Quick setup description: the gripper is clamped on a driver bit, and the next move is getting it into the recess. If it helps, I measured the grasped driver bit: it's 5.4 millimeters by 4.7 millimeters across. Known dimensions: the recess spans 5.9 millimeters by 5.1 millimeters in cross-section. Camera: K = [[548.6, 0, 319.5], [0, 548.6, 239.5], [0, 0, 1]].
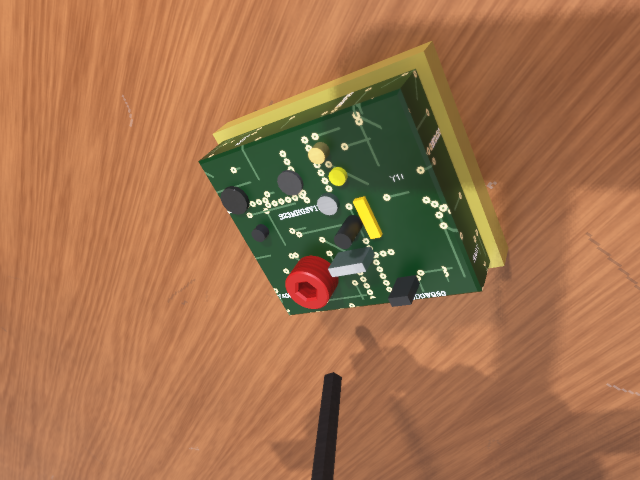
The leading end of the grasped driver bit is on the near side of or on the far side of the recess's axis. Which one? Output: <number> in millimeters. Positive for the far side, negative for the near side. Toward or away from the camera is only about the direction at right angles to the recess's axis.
15.8

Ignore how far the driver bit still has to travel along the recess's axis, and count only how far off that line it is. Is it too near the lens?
No

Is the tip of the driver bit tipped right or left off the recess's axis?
Left

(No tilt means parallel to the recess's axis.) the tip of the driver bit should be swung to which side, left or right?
right

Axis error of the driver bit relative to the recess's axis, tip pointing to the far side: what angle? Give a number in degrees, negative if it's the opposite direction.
16

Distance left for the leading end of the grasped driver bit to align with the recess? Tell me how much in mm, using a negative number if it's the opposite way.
17.3

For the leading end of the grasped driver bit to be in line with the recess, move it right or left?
Left
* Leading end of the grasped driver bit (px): [332, 379]
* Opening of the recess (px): [306, 291]
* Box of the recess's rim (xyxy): [297, 283, 315, 299]
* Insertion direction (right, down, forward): [0.38, -0.55, 0.74]
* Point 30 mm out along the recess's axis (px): [251, 376]
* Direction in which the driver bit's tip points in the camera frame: [0.09, -0.44, 0.89]
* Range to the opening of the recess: 14.3 cm
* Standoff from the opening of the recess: 8.0 mm
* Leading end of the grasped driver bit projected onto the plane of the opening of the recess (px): [343, 357]
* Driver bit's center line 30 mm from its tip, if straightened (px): [284, 477]
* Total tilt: 20°
